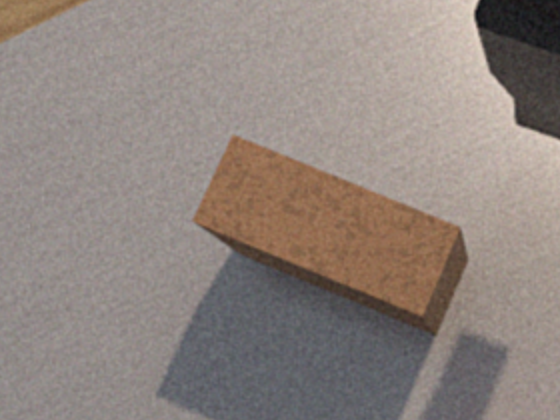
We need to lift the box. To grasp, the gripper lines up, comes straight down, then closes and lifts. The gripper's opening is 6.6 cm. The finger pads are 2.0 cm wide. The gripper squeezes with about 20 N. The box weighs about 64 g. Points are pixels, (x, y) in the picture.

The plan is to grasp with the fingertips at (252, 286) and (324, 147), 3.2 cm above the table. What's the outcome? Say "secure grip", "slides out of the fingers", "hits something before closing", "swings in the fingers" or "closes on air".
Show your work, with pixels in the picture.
Way in: clear.
The fingers overlap it by 4.1 cm from their tips.
Width at the pads: 3.6 cm
Once gripped, the pads press on it head-on.
Weight: about 64 g
Center of mass: (341, 242), 2.6 cm horizontally from the middle of where it's gripped
The pads can hold that.
Answer: secure grip
